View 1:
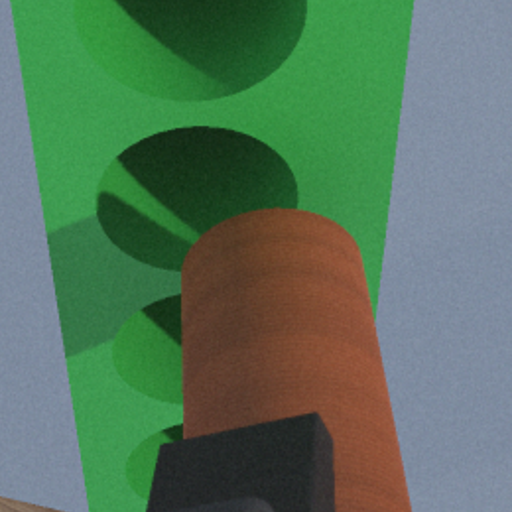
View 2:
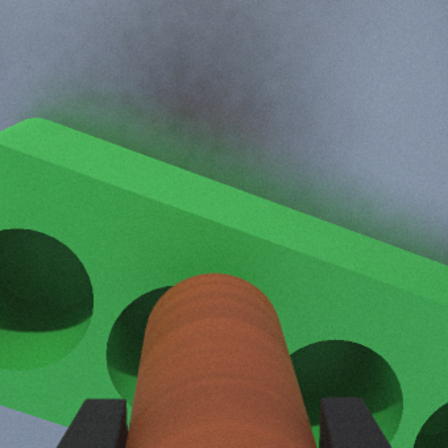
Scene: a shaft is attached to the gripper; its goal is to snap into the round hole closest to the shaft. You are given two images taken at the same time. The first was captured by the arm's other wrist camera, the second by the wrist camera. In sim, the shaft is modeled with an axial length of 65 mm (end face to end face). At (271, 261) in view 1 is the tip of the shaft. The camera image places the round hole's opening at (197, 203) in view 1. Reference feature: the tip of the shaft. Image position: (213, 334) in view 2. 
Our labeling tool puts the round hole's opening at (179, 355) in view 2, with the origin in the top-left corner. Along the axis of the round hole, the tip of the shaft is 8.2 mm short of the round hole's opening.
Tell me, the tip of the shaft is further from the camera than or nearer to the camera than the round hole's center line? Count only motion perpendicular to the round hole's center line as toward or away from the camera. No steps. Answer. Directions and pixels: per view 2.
nearer

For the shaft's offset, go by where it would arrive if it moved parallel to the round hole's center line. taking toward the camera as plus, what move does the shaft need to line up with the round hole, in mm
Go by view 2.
-7.6 mm
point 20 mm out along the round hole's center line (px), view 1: (201, 322)
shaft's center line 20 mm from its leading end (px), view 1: (284, 392)
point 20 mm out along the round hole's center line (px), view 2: (176, 411)
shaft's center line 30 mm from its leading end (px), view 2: (218, 429)
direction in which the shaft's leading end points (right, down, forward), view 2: [-0.04, -0.13, 0.99]
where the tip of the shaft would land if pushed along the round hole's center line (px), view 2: (212, 315)
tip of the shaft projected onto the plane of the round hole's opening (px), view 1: (266, 216)
